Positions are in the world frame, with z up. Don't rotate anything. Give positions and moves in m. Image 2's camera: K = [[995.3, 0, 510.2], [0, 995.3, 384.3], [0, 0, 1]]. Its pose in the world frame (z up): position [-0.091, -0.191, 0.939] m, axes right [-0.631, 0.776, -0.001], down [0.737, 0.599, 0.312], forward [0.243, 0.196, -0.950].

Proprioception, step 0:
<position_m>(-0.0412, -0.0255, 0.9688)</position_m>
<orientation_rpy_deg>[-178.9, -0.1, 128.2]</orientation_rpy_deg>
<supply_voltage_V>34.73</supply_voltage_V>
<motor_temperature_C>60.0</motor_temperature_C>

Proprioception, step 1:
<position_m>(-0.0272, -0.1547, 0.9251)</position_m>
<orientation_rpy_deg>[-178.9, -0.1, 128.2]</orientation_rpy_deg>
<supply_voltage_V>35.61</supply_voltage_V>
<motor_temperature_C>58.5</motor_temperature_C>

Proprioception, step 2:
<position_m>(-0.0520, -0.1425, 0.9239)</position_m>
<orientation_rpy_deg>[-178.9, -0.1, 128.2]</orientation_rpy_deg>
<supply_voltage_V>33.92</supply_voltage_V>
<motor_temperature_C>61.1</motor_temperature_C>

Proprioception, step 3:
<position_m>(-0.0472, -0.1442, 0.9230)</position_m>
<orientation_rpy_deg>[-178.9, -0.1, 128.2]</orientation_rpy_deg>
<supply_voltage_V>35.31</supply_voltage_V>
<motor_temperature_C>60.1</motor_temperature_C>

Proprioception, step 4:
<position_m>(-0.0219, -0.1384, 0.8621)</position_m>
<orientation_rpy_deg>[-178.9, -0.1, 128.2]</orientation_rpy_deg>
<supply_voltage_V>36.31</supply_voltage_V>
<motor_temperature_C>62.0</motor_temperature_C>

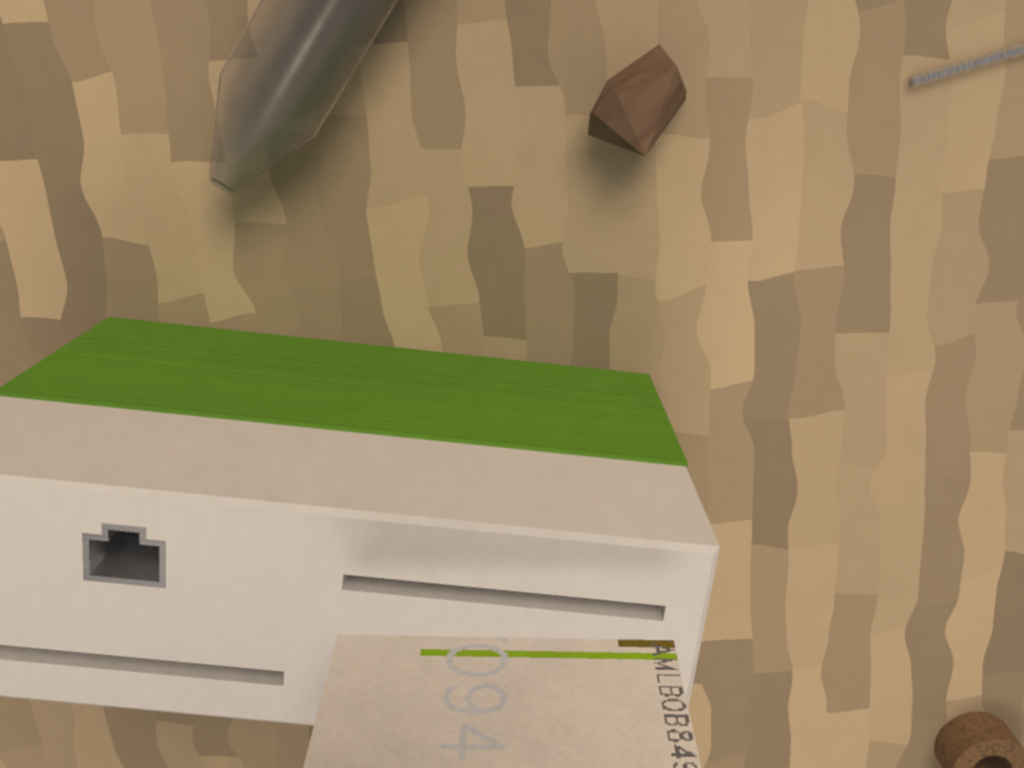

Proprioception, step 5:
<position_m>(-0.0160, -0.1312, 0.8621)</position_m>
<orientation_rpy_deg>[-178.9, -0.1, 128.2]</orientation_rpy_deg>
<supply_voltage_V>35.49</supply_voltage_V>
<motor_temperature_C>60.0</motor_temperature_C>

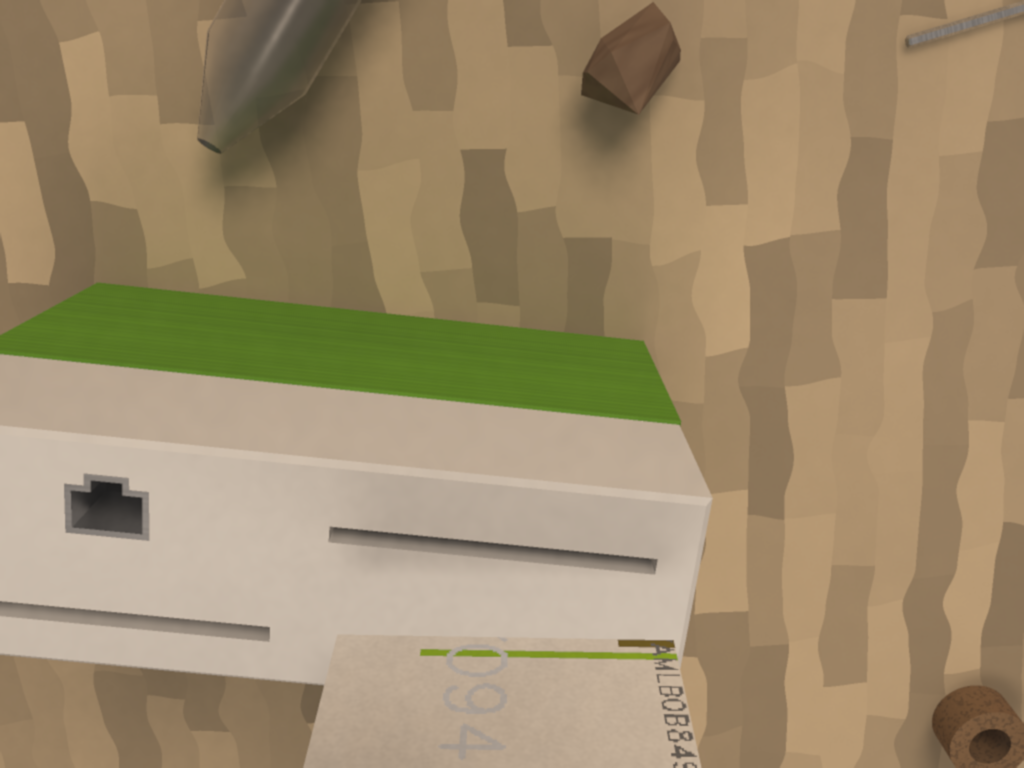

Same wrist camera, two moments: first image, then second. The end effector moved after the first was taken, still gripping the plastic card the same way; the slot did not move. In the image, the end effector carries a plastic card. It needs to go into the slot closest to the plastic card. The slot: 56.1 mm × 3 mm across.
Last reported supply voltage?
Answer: 35.49 V
